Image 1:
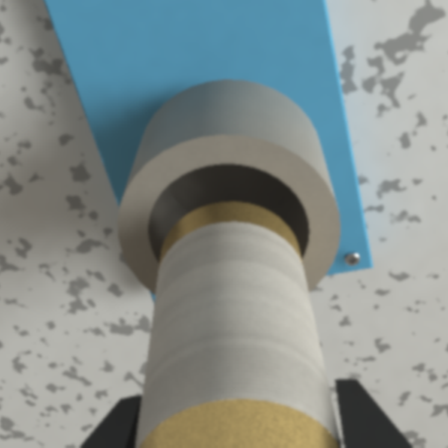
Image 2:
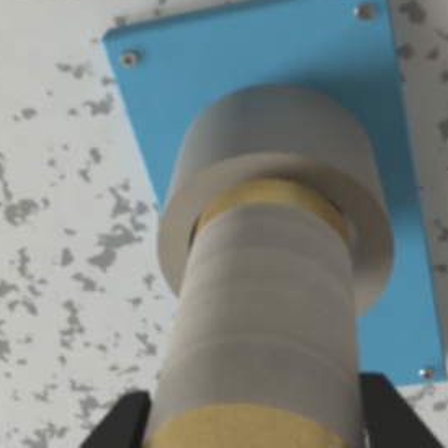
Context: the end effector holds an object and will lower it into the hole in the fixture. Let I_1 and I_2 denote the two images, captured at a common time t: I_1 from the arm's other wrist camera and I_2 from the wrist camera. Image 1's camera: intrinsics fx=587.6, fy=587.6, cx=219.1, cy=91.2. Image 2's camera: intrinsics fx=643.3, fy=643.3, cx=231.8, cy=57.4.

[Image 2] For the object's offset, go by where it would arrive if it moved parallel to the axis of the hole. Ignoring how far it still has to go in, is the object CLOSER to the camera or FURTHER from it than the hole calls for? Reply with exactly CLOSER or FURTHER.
CLOSER

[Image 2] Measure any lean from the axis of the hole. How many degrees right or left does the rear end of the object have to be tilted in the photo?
2° right.
